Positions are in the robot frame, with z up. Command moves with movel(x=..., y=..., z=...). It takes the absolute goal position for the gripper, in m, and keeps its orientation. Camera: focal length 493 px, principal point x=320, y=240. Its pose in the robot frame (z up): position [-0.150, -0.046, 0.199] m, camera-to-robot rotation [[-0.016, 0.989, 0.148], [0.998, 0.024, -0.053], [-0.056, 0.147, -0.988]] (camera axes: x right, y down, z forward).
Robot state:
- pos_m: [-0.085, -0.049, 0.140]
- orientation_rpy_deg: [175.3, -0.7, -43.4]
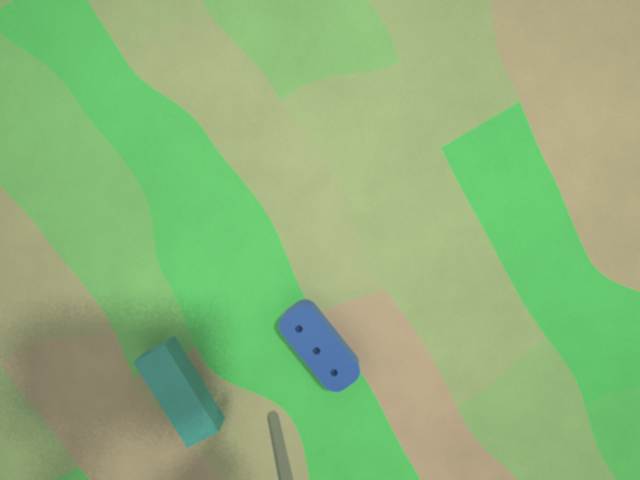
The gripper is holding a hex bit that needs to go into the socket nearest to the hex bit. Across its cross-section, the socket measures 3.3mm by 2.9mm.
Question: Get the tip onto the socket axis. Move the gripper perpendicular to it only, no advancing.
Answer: movel(x=-0.085, y=-0.049, z=0.140)

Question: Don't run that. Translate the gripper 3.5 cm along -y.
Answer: movel(x=-0.085, y=-0.084, z=0.140)
